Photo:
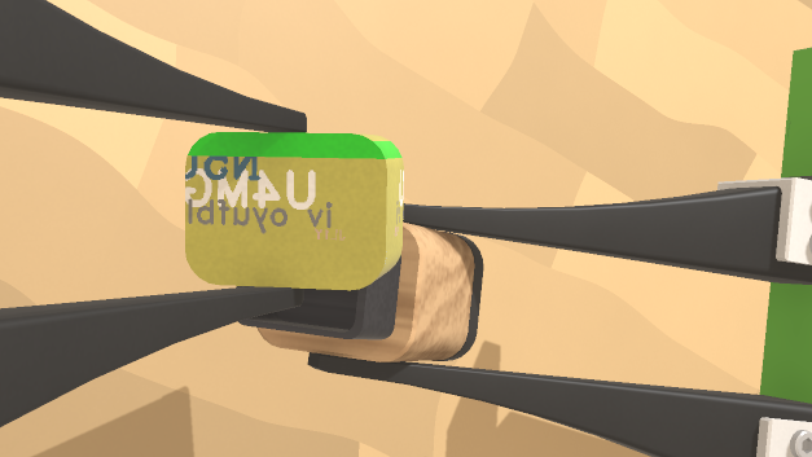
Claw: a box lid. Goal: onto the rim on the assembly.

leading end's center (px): [310, 204]
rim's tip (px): [300, 281]
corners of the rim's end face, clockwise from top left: [243, 225], [372, 236], [361, 341], [232, 324]
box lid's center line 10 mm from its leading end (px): [296, 207]
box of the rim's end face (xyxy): [232, 225, 372, 341]
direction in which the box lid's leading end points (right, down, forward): [0.19, -0.06, 0.98]
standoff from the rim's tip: 6 mm
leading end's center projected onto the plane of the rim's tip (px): [328, 208]
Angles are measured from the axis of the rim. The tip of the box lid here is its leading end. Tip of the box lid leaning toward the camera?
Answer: No
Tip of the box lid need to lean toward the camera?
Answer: Yes
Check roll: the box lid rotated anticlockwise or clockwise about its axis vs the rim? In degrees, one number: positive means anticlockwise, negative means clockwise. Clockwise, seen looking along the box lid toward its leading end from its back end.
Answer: 3
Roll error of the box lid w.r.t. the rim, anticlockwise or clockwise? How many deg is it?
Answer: 3 degrees anticlockwise
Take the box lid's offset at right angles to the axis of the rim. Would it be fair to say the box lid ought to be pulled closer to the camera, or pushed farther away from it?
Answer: pushed
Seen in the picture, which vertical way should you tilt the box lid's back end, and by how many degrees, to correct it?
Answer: Up, 7°
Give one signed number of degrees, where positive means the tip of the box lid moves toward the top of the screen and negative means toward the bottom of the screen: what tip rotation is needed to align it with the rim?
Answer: -7
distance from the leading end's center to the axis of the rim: 13 mm
